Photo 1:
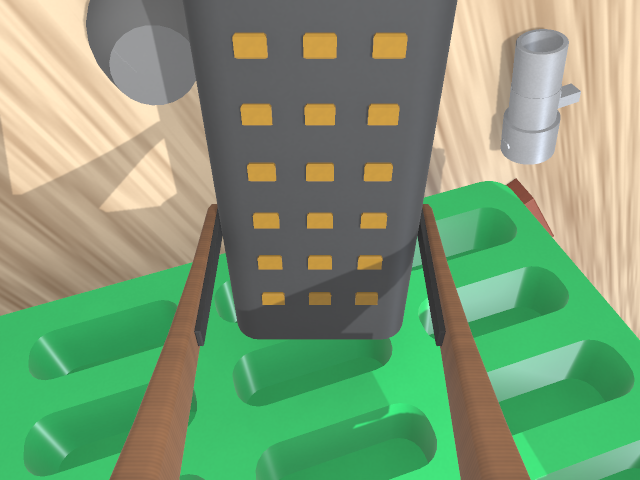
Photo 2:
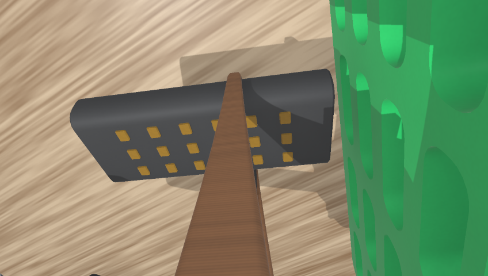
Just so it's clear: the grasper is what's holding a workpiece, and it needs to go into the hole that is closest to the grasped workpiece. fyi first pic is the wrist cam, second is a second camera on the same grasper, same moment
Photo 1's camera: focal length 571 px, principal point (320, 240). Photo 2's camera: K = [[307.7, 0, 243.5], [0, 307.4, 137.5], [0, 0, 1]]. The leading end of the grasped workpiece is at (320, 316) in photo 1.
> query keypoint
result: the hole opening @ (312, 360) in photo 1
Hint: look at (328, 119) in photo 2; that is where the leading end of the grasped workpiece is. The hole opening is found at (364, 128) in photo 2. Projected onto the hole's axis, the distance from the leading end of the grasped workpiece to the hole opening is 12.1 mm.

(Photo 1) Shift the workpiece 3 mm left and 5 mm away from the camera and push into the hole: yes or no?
No. That move goes the wrong way. Tilt the workpiece's back end 5° left, pivoting on its leading end. Turn it 17° counterclockwise, as seen from its back end. Move the workpiece 3 mm left and 5 mm toward the camera. Then push it straight in.
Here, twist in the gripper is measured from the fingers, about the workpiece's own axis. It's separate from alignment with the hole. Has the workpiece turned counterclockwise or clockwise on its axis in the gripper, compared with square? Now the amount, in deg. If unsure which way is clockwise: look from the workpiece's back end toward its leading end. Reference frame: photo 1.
0°
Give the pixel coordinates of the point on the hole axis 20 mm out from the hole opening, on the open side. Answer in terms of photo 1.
(305, 315)
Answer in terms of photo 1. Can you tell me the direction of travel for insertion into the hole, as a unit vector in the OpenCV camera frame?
[0.08, 0.69, 0.72]
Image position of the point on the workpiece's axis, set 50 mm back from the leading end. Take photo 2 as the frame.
(202, 132)
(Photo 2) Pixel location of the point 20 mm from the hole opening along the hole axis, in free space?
(311, 137)
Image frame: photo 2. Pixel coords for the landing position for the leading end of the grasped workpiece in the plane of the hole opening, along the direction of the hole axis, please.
(360, 113)
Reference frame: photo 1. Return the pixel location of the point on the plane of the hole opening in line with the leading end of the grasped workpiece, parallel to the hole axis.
(323, 342)
